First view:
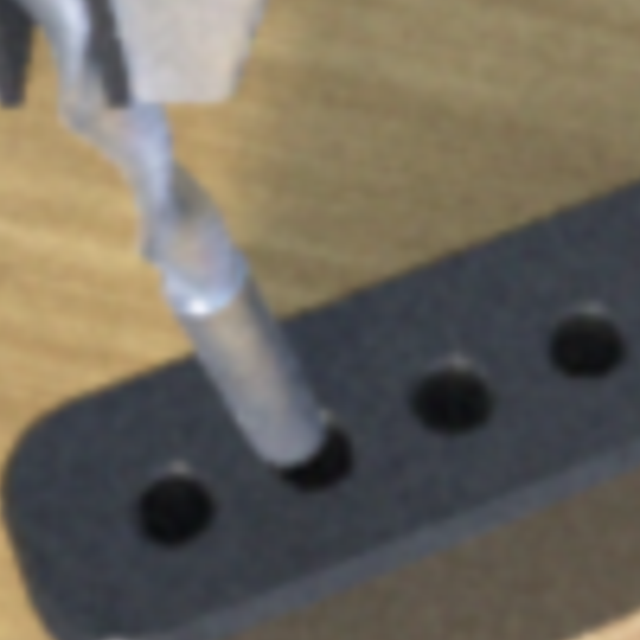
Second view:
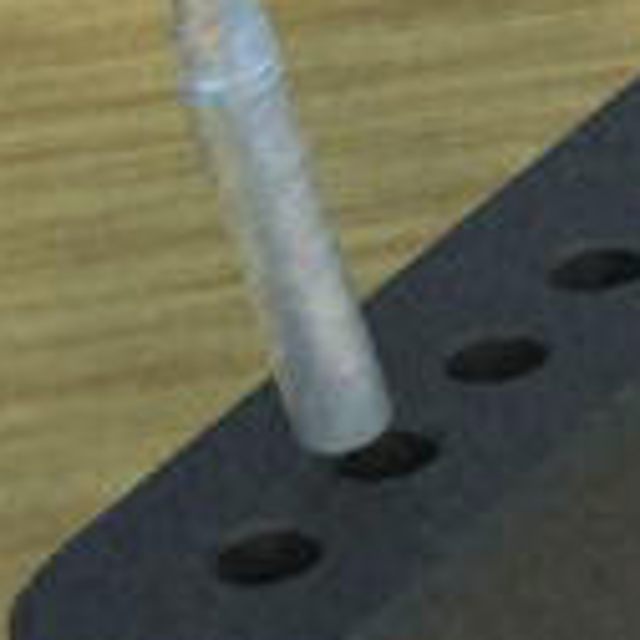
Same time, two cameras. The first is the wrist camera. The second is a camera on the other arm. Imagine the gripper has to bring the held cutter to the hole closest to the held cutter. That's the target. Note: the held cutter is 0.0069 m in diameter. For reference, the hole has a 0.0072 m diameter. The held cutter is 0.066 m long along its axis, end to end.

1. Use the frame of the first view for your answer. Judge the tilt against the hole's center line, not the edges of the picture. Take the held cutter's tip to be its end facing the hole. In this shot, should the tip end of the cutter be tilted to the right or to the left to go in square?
It should be tilted to the left.
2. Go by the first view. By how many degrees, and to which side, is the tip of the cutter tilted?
7° to the right
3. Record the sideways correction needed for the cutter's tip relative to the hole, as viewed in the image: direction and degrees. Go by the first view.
Left, 7°
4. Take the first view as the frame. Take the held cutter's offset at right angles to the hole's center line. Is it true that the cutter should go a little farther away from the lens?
No
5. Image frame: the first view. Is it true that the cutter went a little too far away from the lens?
Yes
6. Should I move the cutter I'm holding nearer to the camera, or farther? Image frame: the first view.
I should move it nearer.
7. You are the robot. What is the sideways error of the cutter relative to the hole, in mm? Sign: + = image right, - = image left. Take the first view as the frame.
-1.8 mm
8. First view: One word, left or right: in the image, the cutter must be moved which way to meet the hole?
right
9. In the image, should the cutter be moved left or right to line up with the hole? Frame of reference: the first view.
Right
